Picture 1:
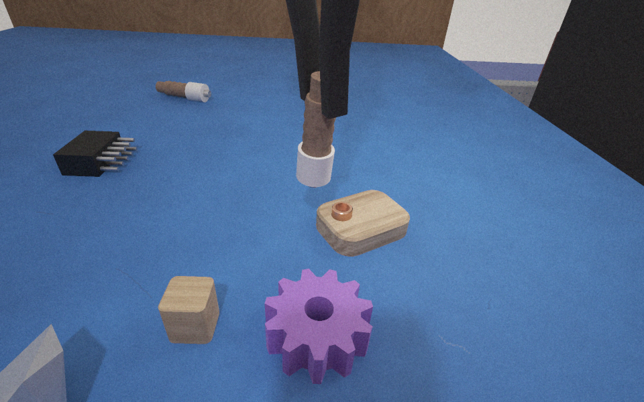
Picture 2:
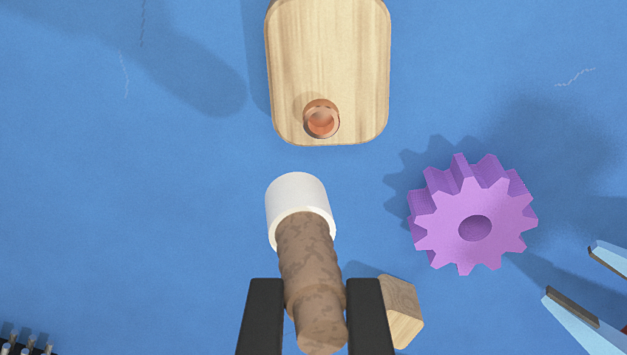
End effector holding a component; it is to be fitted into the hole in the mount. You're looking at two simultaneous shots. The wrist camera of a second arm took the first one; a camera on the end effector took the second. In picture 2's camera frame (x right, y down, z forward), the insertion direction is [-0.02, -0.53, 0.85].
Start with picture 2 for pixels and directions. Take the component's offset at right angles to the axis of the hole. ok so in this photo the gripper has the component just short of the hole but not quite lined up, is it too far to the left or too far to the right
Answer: too far to the left

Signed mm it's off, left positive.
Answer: 9.2 mm

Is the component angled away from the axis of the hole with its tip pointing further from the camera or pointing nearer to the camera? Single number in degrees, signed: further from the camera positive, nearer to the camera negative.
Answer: 0

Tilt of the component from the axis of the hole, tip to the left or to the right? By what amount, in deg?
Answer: 7° left

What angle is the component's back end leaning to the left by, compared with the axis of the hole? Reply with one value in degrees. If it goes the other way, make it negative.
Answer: -7

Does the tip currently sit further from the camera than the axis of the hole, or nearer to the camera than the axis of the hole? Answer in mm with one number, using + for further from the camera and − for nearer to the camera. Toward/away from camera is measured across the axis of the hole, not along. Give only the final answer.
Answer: 15.7

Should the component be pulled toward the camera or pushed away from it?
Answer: pulled
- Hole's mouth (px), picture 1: (342, 207)
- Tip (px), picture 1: (312, 183)
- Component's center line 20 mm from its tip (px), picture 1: (315, 154)
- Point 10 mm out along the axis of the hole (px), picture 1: (343, 193)
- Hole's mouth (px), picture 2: (321, 123)
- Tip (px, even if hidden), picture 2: (293, 188)
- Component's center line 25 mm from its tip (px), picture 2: (303, 236)
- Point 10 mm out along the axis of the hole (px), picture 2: (322, 137)
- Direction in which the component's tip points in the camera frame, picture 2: [-0.14, -0.53, 0.84]
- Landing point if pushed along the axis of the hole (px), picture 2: (294, 164)
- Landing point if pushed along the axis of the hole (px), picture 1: (311, 205)
